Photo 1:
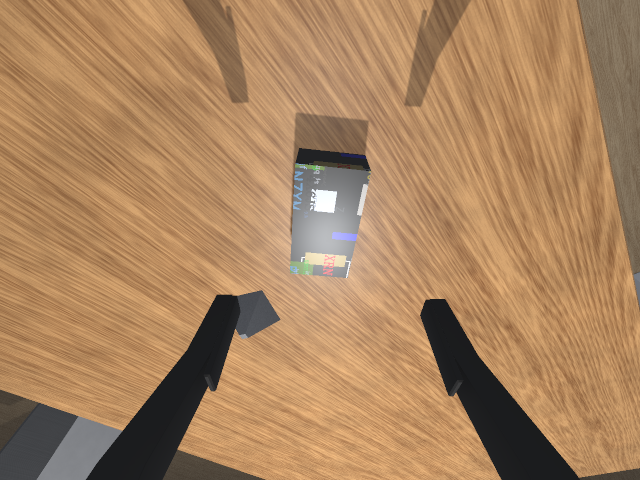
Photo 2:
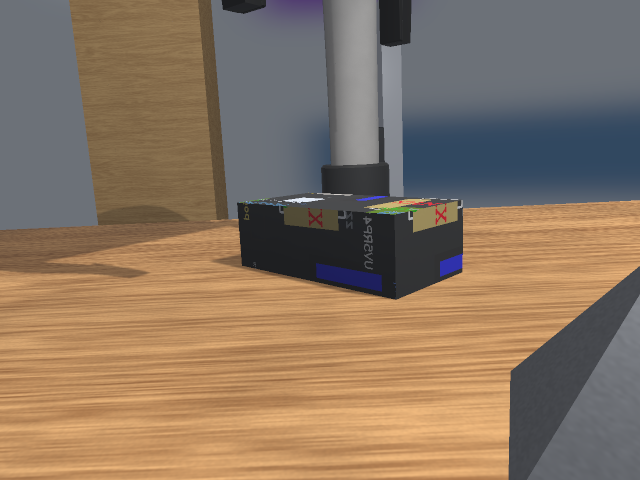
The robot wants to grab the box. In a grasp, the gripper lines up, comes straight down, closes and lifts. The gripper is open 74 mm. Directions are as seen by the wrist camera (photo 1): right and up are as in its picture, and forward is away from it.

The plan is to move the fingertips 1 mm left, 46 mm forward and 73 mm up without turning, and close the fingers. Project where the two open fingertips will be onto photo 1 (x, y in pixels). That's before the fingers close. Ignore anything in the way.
[260, 156] and [389, 159]

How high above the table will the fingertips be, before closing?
5 mm

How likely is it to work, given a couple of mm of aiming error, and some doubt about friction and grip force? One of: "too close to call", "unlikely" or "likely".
likely
